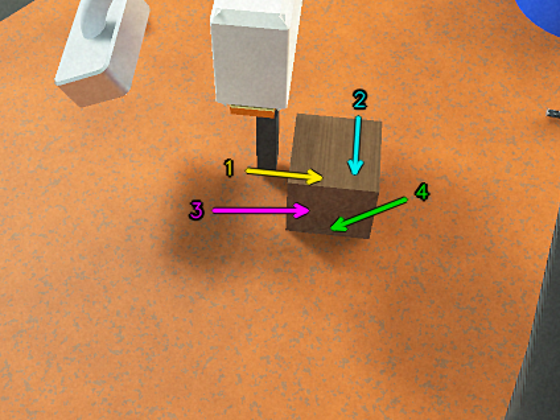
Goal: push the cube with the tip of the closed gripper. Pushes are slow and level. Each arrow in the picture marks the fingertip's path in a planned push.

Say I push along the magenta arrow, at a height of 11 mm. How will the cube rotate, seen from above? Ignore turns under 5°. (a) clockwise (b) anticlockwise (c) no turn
b
